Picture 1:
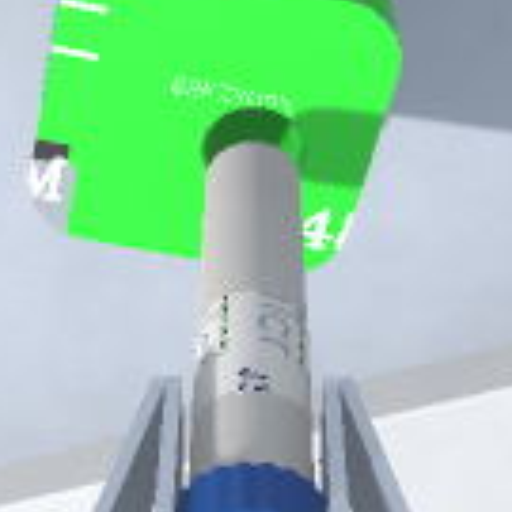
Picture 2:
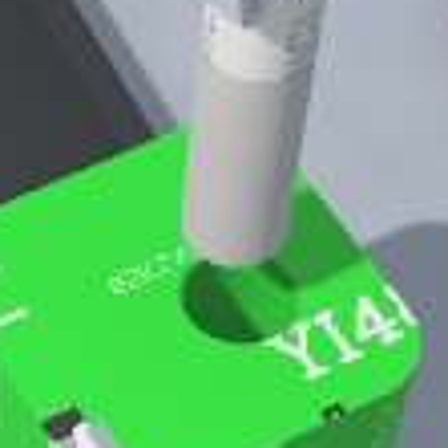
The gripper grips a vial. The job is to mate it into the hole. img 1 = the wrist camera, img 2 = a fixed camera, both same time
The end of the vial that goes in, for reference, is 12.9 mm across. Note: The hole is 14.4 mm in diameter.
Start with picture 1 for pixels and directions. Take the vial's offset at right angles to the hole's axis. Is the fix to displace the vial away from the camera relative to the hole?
Yes
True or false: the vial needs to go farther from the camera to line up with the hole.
True
